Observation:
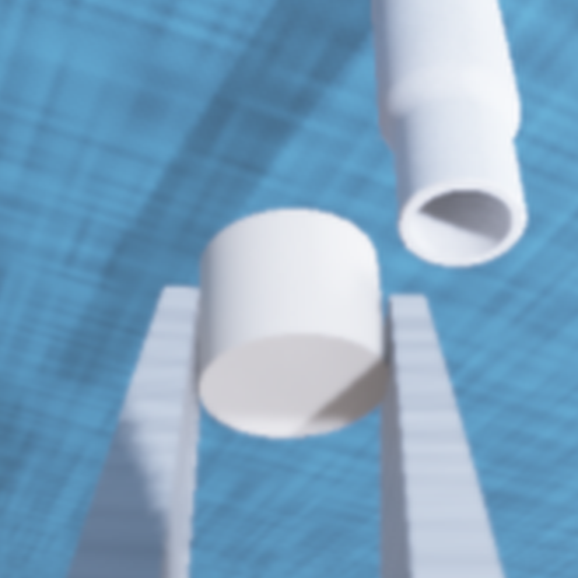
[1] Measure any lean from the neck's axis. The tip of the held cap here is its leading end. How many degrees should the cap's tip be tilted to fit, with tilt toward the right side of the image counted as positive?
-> 4.5°

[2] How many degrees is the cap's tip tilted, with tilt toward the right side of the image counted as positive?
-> -4.5°

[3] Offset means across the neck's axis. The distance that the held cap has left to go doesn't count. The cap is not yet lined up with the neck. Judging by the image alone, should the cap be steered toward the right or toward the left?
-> Toward the right
